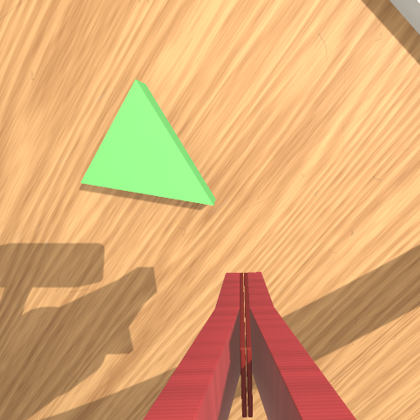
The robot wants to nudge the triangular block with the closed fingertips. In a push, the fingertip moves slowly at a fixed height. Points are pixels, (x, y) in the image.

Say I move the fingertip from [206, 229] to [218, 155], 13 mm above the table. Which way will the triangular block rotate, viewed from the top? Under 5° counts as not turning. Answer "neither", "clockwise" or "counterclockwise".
counterclockwise
